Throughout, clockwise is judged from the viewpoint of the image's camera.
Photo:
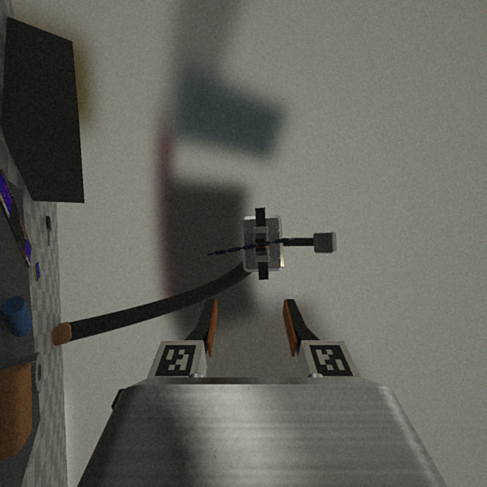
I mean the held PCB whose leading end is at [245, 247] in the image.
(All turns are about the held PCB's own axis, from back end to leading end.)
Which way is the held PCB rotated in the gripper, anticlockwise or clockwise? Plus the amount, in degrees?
anticlockwise, 8°
